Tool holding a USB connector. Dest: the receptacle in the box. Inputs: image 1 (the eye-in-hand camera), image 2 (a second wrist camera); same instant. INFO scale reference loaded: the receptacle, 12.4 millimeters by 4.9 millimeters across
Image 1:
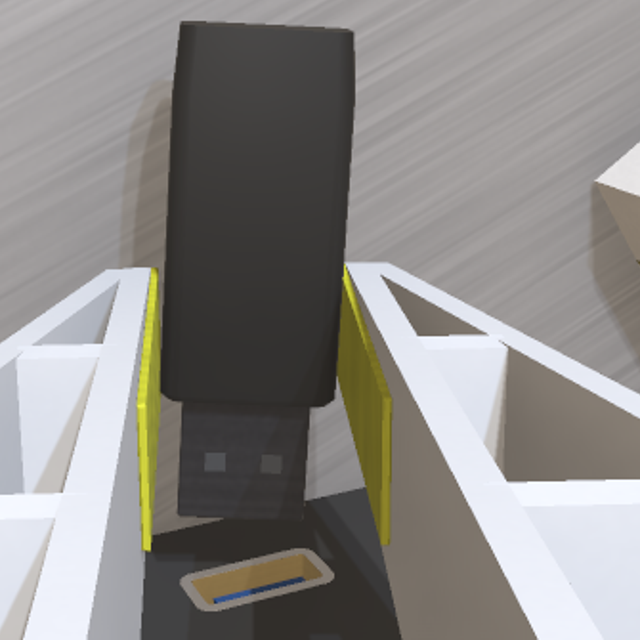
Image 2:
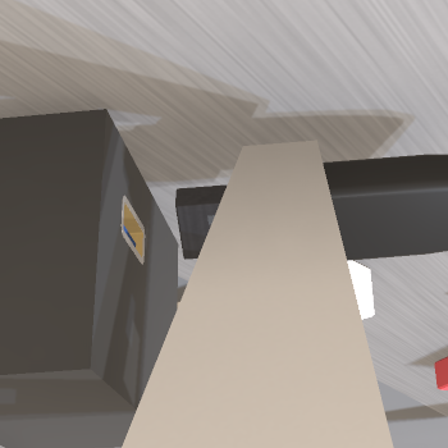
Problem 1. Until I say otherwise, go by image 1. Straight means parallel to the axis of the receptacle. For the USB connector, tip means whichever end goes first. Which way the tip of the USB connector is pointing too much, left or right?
It points too much to the left.
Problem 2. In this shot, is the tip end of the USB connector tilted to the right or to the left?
It's tilted to the left.
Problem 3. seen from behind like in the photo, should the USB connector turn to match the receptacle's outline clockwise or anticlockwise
anticlockwise
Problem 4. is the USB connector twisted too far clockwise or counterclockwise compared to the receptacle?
clockwise
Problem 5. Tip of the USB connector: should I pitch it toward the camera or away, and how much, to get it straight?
Away, 5°
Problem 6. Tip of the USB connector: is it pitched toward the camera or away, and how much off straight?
Toward, 5°
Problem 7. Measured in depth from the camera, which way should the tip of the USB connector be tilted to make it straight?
Away from the camera
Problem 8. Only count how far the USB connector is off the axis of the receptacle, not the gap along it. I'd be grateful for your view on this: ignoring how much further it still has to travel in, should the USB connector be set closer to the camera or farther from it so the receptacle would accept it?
farther
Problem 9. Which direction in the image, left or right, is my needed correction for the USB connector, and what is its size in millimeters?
Right, 1.6 mm
